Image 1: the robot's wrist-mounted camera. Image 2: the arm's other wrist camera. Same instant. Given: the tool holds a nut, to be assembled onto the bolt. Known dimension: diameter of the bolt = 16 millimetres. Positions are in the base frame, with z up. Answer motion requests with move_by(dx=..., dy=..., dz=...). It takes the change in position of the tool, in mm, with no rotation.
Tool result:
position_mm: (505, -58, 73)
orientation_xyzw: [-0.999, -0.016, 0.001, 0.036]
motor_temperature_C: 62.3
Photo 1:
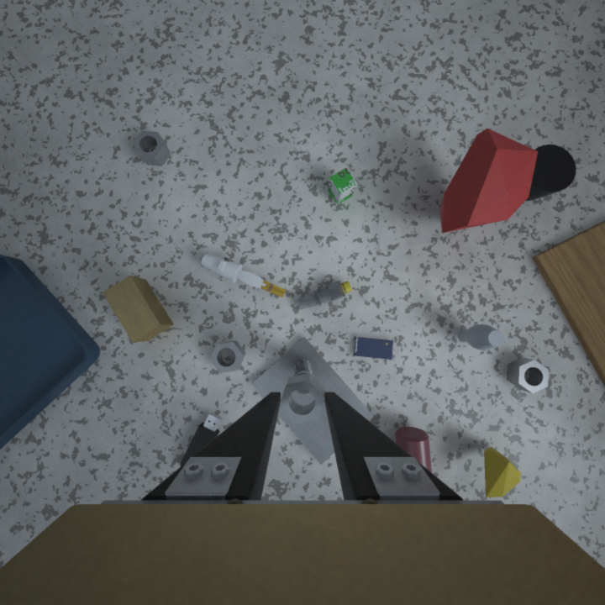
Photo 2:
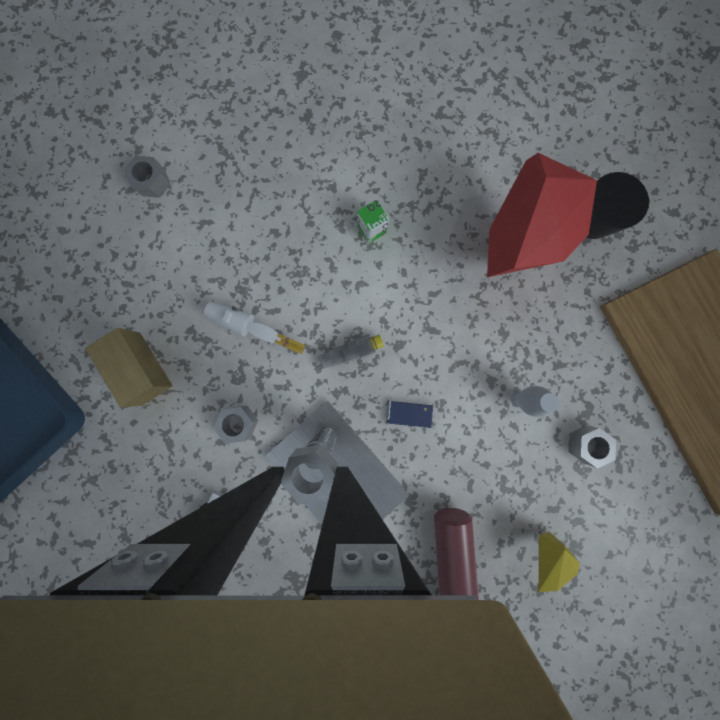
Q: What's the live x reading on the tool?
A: 505 mm
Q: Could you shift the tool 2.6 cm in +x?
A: move_by(dx=26, dy=0, dz=0)
